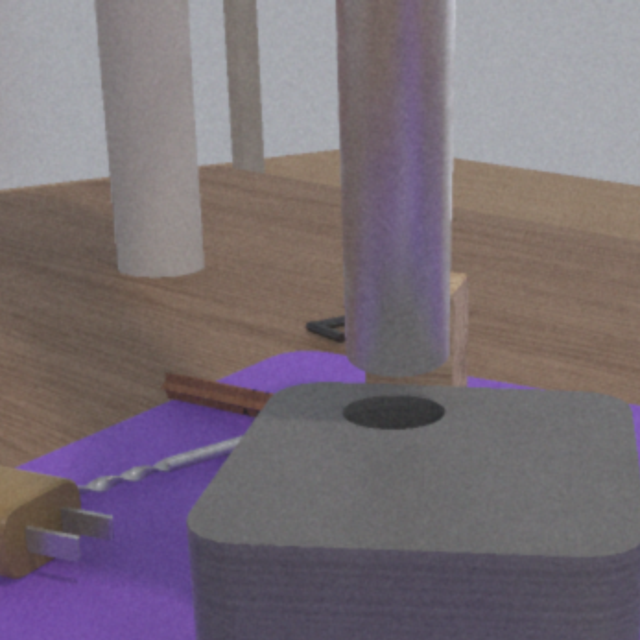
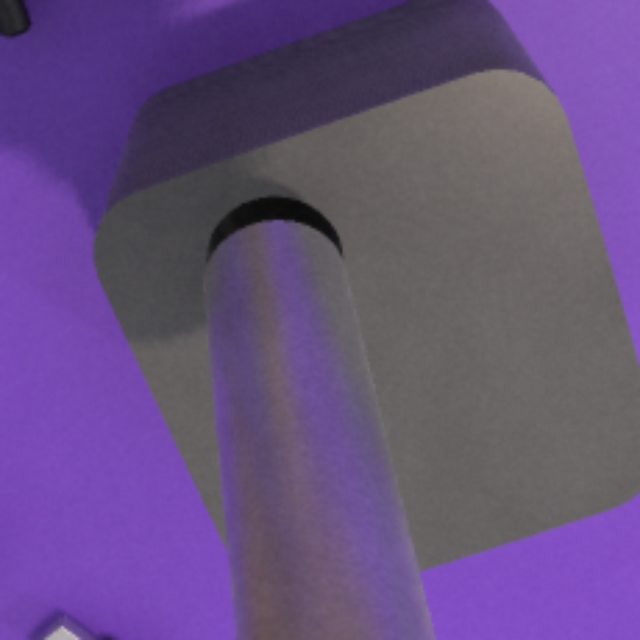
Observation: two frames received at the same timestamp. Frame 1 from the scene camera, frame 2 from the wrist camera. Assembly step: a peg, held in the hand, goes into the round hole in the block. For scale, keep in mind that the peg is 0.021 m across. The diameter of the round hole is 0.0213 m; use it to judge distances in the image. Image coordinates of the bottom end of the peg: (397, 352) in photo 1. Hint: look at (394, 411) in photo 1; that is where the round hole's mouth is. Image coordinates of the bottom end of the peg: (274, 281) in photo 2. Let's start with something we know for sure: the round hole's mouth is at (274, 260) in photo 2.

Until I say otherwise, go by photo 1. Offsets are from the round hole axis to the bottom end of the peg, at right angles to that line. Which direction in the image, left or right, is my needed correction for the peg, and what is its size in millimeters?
Left, 1 mm
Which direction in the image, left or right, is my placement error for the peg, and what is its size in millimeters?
Right, 1 mm
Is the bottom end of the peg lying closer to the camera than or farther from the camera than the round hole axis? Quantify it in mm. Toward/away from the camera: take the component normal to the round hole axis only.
2 mm farther
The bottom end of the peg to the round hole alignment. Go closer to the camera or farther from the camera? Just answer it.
closer
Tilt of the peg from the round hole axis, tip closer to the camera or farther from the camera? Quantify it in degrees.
11 degrees farther
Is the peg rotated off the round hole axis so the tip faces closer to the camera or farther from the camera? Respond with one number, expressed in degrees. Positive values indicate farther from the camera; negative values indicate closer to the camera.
11
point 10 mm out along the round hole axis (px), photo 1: (393, 365)
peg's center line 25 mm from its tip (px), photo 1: (397, 238)
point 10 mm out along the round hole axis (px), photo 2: (274, 286)
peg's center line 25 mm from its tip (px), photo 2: (291, 385)
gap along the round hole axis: 12 mm
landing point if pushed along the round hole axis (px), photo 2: (274, 249)
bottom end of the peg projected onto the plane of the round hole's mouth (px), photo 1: (398, 409)
